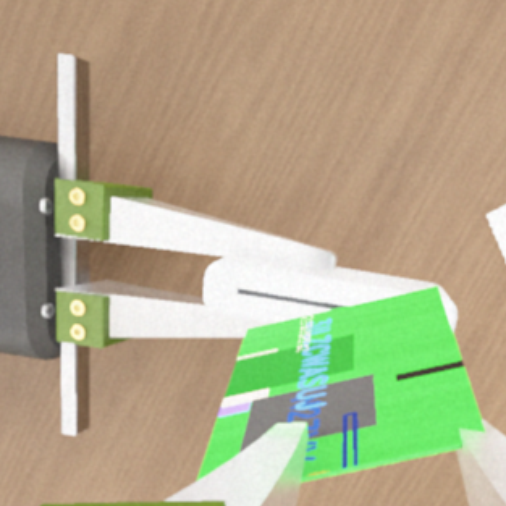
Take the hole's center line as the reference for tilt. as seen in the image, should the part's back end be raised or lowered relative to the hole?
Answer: it should be raised.
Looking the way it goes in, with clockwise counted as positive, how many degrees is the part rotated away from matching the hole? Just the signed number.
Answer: -22
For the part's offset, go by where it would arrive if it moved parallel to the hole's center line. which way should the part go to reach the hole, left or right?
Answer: left
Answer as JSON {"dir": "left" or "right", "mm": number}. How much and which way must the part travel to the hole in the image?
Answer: {"dir": "left", "mm": 5.7}
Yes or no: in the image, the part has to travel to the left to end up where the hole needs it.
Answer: Yes
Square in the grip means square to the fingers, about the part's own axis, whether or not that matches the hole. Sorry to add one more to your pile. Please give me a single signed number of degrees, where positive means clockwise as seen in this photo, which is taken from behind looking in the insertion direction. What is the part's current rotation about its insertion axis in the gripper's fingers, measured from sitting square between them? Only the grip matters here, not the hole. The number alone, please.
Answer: -12
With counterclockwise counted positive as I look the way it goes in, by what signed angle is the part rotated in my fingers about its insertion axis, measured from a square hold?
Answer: 12°
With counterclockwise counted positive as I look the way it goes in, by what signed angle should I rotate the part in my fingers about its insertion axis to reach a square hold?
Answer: -12°
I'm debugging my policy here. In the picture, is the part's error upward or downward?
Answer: Upward
